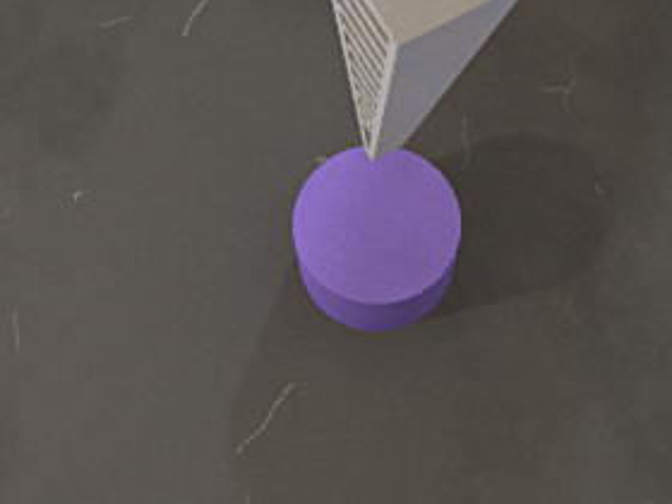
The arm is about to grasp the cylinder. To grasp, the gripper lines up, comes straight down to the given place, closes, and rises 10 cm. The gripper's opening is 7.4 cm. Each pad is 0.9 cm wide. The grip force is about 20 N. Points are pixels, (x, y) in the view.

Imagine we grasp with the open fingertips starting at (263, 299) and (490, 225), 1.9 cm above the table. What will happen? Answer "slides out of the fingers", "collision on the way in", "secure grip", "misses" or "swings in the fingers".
secure grip
